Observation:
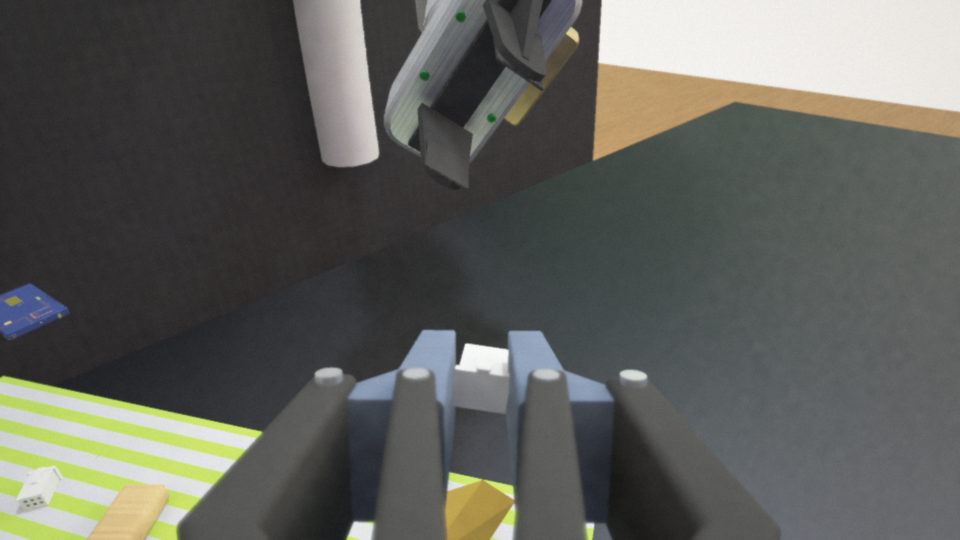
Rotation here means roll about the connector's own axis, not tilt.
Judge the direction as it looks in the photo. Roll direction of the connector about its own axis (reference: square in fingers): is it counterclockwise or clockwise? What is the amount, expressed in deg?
Clockwise, 7°
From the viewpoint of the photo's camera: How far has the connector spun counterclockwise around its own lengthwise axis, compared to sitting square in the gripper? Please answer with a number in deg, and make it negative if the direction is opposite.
-7
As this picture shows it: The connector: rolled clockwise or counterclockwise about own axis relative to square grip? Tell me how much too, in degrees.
Clockwise, 7°
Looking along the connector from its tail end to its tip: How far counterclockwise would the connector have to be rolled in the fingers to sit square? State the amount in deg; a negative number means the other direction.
7
